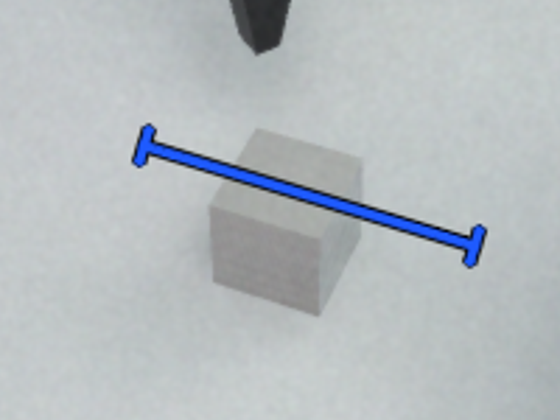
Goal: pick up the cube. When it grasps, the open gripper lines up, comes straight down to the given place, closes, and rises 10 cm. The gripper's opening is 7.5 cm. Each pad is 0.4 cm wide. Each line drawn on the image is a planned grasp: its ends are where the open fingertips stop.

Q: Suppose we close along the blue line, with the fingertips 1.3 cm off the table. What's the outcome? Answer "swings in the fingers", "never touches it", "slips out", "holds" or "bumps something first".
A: holds
